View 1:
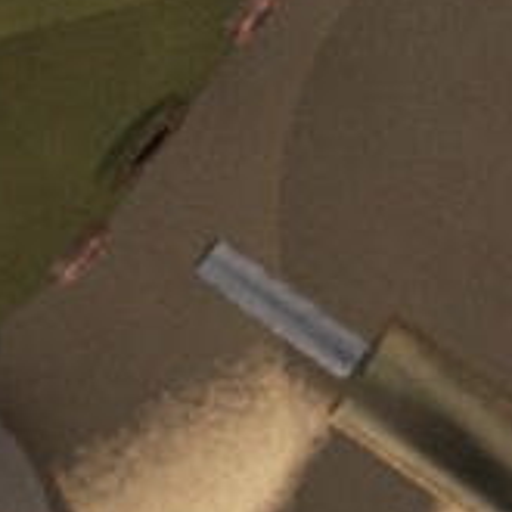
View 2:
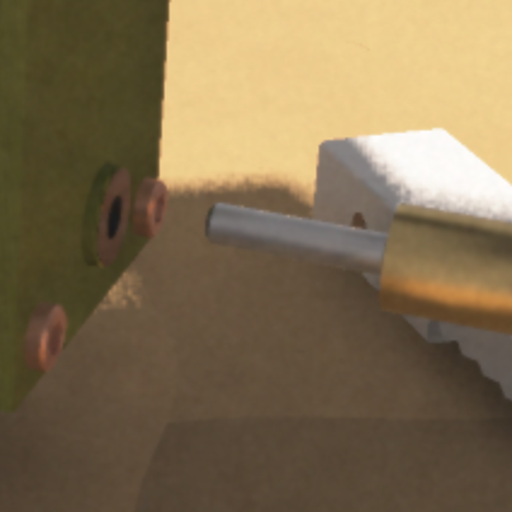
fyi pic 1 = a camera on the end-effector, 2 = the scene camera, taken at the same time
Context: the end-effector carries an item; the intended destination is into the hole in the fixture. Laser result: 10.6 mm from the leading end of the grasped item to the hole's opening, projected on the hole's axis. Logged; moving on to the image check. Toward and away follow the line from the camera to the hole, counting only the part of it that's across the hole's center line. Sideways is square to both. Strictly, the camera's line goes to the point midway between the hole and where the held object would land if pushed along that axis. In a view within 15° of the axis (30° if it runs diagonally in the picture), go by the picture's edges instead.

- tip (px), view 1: x=206, y=251
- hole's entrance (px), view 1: x=150, y=146
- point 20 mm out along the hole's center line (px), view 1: x=319, y=266
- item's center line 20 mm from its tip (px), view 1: x=380, y=374
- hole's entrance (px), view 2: x=114, y=217
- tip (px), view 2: x=208, y=221
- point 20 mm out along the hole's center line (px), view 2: x=309, y=254
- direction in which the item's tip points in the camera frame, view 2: [-0.95, -0.17, 0.25]
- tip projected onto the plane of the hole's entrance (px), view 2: x=104, y=202
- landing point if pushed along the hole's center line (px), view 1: x=112, y=185
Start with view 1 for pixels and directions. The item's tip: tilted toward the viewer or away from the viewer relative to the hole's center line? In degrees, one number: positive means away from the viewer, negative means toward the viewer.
0
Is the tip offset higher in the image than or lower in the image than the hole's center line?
lower
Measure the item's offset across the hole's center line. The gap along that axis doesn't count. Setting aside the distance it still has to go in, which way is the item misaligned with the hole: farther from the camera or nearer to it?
Nearer
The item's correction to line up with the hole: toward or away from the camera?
Away
